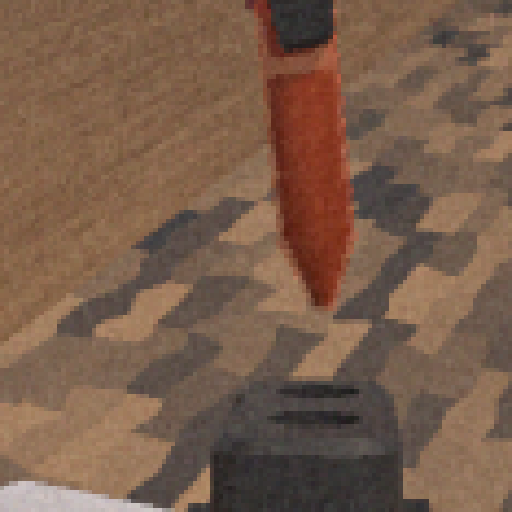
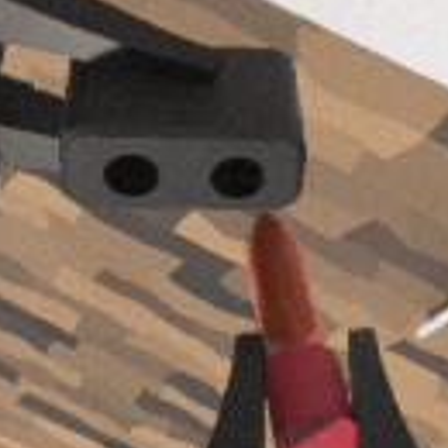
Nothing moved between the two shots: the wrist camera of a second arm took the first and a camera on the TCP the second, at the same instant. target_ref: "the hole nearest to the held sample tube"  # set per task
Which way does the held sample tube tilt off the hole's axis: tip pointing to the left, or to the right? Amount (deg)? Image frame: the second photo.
5 degrees left
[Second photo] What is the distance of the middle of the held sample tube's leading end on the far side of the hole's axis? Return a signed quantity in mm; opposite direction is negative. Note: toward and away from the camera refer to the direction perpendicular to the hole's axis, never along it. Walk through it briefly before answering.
The second photo: tip at (264, 215), hole at (237, 178)
The first photo: tip at (324, 311), hole at (319, 391)
Let g be the gap along the axis, d the offset away from the second photo's camera, and s the offset to the right in the second photo
s ≈ 4.4 mm
In the second photo it looks 7.1 mm out along the axis: 0.66 g + 0.75 d - 0.01 s = 7.1
In the first photo it looks 10.2 mm out along the axis: 0.99 g + 0.01 d + 0.15 s = 10.2
Solving: g = 9.6 mm, d = 1.1 mm
=> +1.1
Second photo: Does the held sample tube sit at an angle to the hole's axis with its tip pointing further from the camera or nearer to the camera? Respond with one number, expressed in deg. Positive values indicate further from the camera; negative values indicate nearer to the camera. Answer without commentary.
+6
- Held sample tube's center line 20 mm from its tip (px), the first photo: (308, 154)
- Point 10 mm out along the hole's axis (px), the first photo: (319, 311)
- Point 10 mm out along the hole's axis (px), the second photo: (240, 214)
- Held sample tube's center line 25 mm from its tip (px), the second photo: (286, 308)
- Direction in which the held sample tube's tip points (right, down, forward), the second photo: [-0.16, -0.62, 0.77]
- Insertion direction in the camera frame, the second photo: [-0.08, -0.71, 0.70]
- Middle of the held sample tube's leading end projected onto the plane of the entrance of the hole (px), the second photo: (261, 180)
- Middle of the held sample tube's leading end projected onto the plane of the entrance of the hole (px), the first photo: (323, 386)
